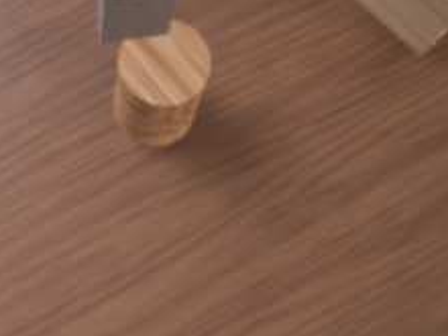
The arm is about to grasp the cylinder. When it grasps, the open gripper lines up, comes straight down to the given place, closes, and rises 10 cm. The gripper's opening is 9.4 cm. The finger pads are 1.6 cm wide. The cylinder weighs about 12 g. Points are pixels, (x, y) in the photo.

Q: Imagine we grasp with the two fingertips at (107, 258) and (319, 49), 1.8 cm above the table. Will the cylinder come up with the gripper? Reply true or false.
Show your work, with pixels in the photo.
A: Way in: clear.
Between the pads: nothing. They close 0.6 cm to the side of it.
Answer: false
